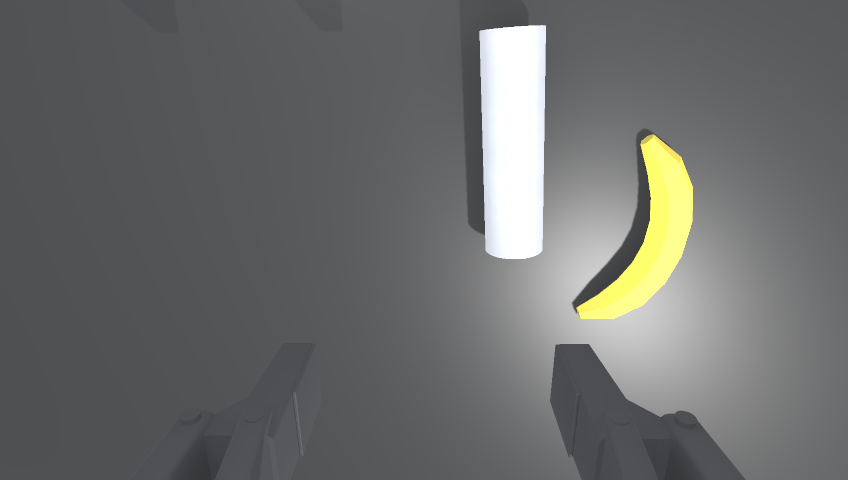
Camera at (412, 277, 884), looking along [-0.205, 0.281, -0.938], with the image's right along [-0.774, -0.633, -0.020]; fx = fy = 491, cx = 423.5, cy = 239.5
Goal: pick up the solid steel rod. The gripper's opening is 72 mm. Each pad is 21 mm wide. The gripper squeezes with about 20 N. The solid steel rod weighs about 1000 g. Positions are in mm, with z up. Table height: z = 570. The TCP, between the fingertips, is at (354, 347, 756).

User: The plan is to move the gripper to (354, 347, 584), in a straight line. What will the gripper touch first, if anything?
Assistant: The solid steel rod
